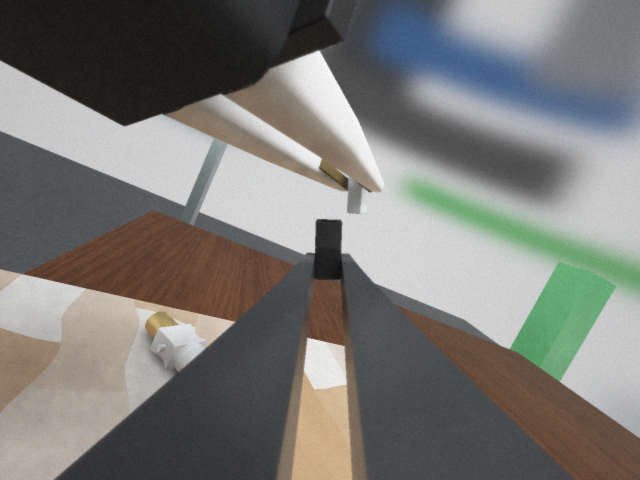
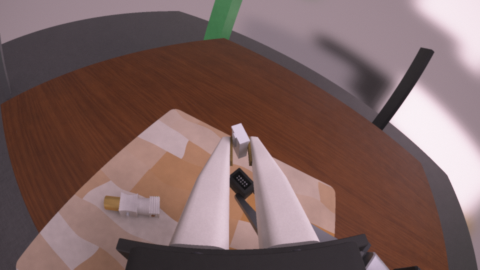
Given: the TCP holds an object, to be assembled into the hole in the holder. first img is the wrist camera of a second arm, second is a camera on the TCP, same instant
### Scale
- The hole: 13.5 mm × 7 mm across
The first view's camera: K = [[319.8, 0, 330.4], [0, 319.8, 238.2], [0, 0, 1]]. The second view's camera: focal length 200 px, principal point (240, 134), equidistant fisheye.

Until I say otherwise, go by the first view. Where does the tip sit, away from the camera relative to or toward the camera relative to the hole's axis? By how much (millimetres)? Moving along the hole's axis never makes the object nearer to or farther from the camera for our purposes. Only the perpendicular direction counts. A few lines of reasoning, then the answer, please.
The first view: tip at (356, 213), hole at (328, 220)
The second view: tip at (238, 150), hole at (241, 180)
Let g be the gap along the axis, d the offset away from the first view's camera, and s the offset to the right in the first view
s ≈ 12.6 mm
In the first view it looks 4.1 mm out along the axis: 1.0 g + 0.08 d = 4.1
In the second view it looks -4.9 mm across the axis (right is positive): -0.72 d + 0.69 s = -4.9
Solving: g = 2.6 mm, d = 18.9 mm
=> Away, 18.9 mm

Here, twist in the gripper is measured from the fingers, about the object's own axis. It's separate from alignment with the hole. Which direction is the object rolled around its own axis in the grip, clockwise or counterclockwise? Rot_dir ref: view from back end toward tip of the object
Counterclockwise

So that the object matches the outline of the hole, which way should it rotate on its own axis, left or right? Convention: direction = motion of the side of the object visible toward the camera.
Right

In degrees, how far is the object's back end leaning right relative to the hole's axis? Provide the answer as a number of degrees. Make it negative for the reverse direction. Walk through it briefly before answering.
Tip at (356, 213)
10 mm back along its center line: (358, 192)
If it were straight, that would be at (357, 192)
The difference has a component of 0.5 px right
At about 2.08 px/mm, that's 0.5 / 2.08 = 0.2 mm
Its back end leans asin(0.2 / 10) = 1° that way, so its tip points left
=> 1
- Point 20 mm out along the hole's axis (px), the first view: (330, 173)
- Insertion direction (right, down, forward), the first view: [-0.03, 0.99, 0.14]
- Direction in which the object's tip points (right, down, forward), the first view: [-0.05, 0.99, 0.14]
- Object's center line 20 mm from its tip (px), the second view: (240, 135)
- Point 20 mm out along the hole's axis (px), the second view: (243, 169)
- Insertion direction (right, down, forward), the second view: [-0.03, 0.53, 0.85]
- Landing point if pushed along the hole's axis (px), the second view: (238, 151)
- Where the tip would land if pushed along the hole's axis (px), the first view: (356, 218)

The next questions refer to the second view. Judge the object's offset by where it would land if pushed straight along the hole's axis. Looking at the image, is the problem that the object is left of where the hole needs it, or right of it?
It's left of it.

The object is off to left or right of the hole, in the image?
Left
